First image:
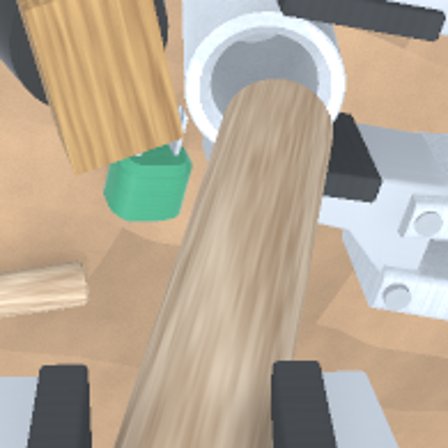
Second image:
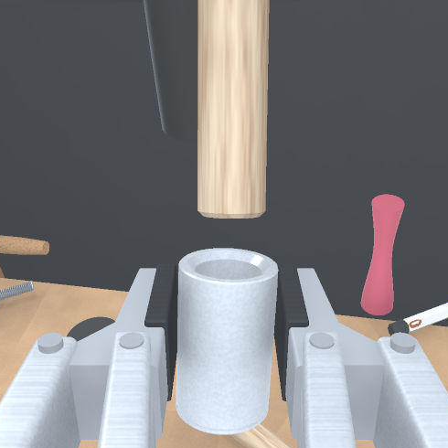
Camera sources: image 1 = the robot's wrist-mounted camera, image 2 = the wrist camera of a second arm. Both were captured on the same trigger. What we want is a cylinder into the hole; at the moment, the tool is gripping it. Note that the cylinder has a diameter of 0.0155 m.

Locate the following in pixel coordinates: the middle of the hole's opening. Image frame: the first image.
[265, 88]

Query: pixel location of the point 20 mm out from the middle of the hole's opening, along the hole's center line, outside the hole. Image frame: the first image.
[274, 151]

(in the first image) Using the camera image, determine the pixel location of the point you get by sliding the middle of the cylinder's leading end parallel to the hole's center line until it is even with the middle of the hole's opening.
[272, 90]

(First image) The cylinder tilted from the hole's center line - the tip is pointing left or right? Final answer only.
right

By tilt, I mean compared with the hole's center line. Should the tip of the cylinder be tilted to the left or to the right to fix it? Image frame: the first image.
The tip should be tilted to the left.

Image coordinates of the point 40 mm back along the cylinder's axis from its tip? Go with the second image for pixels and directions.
[233, 34]

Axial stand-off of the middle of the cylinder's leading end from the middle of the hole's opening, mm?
12.2 mm

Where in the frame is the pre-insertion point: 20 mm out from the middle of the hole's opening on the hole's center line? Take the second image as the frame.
[232, 181]

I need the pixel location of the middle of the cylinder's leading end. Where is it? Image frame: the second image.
[231, 215]

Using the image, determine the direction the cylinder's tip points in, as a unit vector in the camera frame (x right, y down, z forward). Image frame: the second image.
[-0.01, 0.99, 0.13]

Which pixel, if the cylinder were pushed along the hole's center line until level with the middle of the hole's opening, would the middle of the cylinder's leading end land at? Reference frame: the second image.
[229, 265]

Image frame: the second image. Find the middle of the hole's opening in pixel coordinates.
[228, 263]

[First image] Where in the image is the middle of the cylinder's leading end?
[278, 126]

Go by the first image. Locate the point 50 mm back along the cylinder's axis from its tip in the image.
[229, 321]

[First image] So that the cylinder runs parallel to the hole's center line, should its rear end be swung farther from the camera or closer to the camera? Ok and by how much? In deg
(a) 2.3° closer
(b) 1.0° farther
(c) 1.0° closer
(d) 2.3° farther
d
